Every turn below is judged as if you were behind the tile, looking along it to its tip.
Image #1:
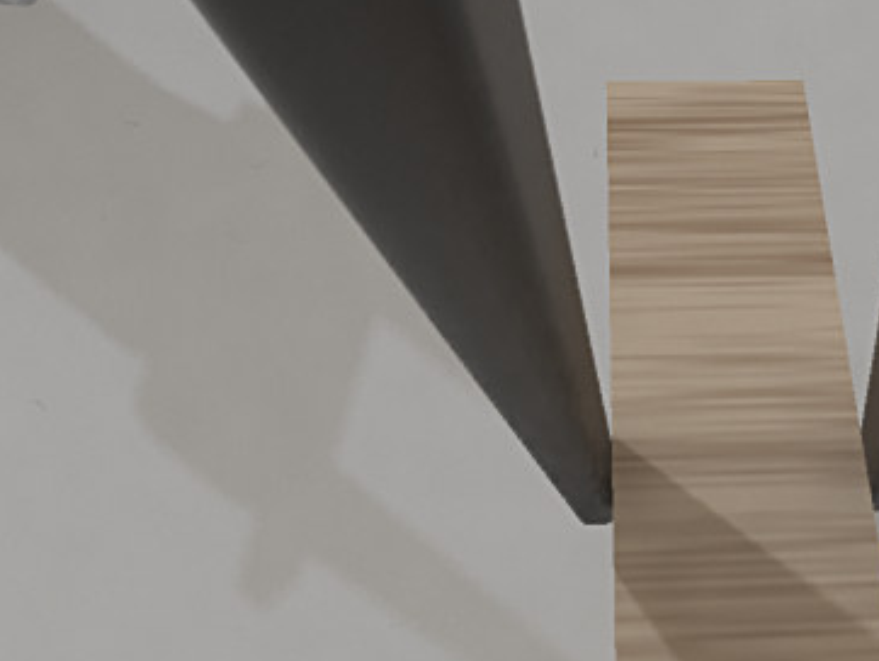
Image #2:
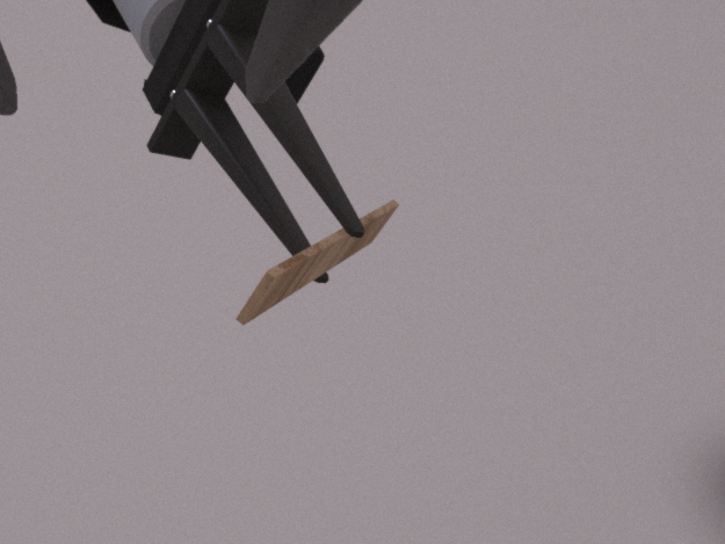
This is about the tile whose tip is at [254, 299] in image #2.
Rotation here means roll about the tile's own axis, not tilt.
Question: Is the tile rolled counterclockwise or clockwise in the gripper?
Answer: Clockwise

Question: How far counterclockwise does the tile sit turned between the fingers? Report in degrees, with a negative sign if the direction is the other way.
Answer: -2

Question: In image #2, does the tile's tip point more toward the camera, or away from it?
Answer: Toward

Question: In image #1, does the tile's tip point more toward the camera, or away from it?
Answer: Away
